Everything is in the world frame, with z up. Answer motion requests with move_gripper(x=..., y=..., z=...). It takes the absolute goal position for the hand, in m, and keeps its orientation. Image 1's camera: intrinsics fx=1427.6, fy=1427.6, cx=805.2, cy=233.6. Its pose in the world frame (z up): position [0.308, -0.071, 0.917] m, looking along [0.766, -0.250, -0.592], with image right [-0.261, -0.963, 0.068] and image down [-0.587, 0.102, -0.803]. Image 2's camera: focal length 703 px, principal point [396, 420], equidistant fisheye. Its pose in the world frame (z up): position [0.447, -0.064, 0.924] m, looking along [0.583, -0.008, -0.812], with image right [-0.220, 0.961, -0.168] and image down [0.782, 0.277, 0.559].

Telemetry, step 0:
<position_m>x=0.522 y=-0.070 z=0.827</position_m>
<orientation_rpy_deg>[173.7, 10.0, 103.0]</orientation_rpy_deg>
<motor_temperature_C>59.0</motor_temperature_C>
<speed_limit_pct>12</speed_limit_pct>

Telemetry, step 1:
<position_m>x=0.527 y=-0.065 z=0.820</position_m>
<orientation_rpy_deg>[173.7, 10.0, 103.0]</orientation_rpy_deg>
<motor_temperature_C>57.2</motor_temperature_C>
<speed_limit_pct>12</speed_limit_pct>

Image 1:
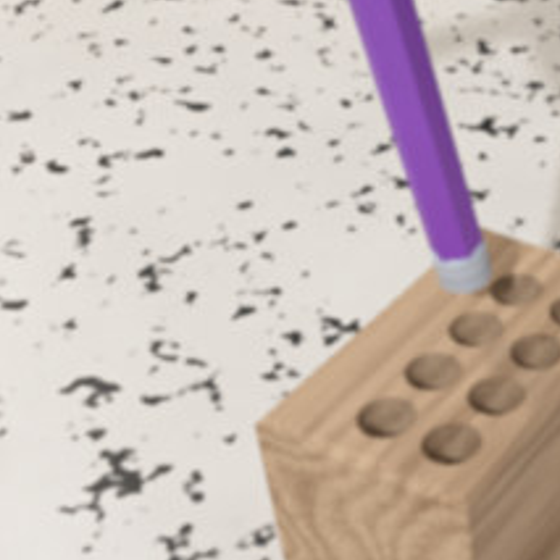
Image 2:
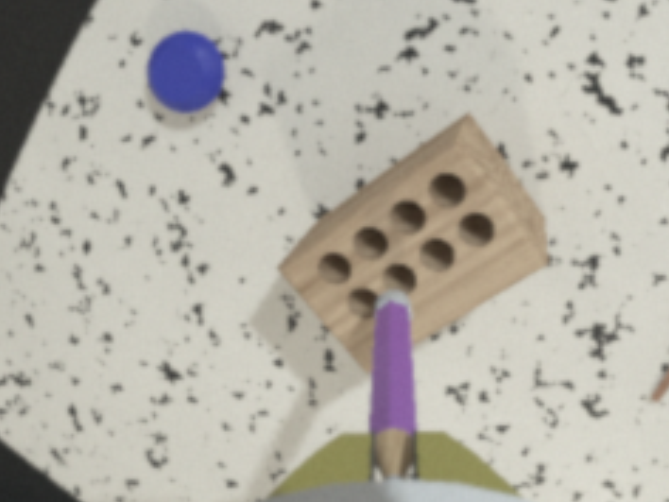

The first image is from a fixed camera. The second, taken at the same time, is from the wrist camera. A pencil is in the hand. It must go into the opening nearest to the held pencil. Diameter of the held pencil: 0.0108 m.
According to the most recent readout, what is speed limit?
12%
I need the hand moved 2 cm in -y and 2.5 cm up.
move_gripper(x=0.527, y=-0.085, z=0.845)
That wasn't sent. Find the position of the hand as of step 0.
x=0.522 y=-0.070 z=0.827
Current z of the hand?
0.820 m
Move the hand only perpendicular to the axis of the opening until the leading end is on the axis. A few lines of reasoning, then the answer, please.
Now at x=0.527 y=-0.065 z=0.820
Move by x=-0.004 y=-0.001 z=0.000
x: 0.527 - 0.004 = 0.523
y: -0.065 - 0.001 = -0.066
z: 0.820 + 0.000 = 0.820
=> move_gripper(x=0.523, y=-0.066, z=0.820)
